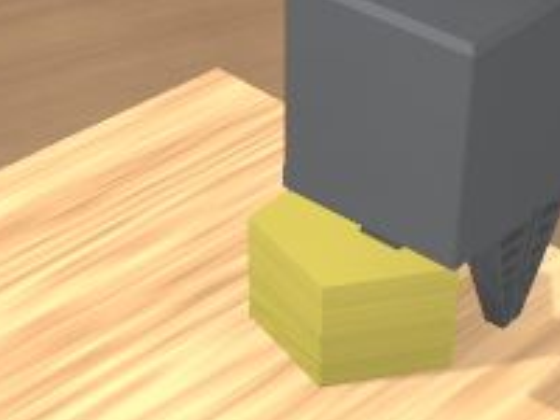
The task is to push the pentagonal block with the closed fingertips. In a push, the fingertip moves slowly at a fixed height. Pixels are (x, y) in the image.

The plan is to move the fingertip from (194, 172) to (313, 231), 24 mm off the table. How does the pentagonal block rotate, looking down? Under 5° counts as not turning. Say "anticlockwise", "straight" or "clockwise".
straight

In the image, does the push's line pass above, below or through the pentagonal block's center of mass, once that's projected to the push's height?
Through it

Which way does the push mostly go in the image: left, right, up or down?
right
